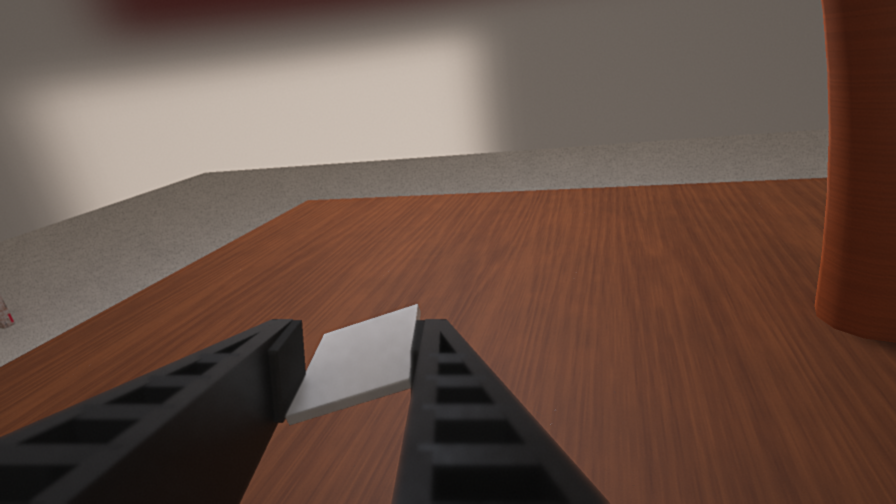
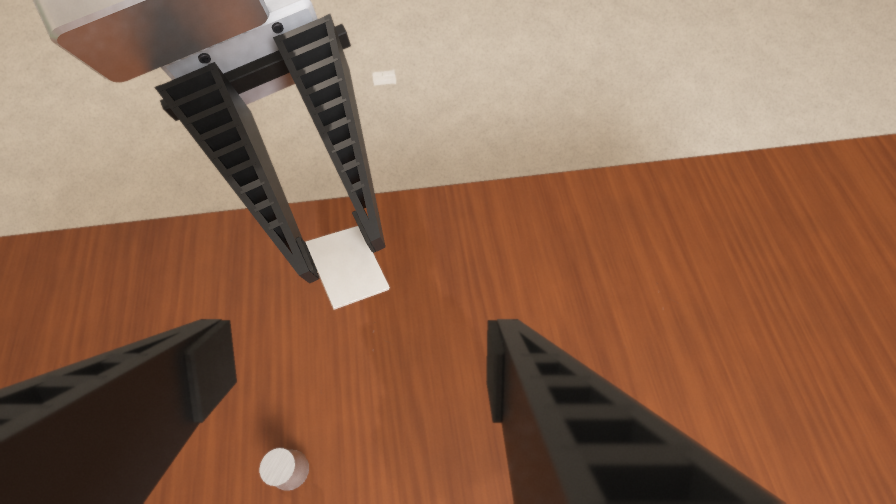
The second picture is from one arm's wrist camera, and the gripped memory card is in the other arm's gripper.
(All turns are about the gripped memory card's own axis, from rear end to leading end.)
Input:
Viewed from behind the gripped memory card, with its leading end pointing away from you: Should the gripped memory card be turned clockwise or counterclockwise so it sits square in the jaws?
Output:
clockwise
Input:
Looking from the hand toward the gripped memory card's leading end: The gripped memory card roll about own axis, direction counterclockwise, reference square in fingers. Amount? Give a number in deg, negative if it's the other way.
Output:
19
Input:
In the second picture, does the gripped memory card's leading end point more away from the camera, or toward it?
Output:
toward
